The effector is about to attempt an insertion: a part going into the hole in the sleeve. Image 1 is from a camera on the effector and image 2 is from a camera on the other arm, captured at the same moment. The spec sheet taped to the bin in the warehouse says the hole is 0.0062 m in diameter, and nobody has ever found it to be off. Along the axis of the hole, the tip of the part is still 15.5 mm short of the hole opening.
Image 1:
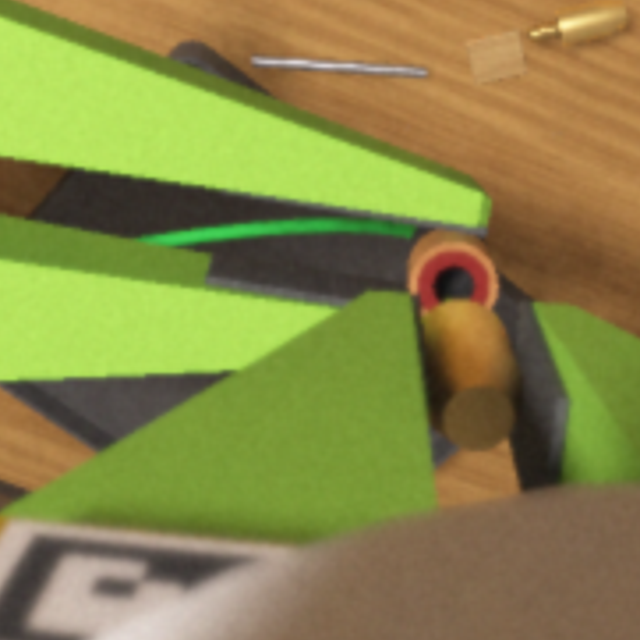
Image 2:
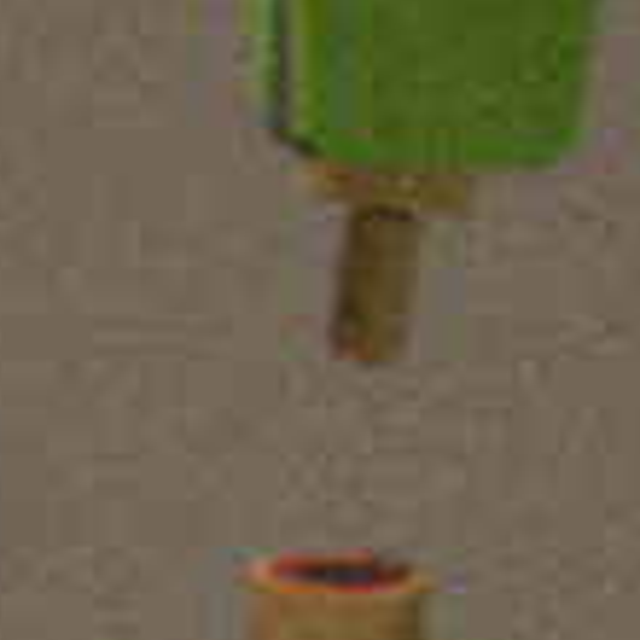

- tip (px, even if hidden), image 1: [451, 317]
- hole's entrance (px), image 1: [453, 286]
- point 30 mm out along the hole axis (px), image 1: [463, 341]
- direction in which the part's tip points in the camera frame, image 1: [0.06, -0.25, 0.97]
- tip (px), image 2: [365, 362]
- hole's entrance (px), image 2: [340, 573]
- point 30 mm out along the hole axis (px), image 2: [362, 155]
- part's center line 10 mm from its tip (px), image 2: [383, 221]
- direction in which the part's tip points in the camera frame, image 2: [-0.11, 0.97, 0.19]
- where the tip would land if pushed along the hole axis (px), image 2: [352, 576]
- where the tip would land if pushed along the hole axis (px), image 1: [447, 291]

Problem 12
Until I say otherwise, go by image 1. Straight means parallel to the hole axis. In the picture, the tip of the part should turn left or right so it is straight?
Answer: right

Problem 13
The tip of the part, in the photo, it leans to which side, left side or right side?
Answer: left

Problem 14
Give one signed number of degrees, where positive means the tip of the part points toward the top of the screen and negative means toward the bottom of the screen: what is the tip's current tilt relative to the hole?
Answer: 5

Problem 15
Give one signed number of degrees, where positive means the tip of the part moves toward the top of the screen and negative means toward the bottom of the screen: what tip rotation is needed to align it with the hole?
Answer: -5

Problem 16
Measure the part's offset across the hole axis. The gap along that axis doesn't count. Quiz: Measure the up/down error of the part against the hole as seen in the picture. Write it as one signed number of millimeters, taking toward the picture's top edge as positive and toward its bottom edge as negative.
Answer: -0.7 mm

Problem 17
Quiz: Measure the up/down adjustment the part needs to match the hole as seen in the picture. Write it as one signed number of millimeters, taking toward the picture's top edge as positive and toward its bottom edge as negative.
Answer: +0.7 mm
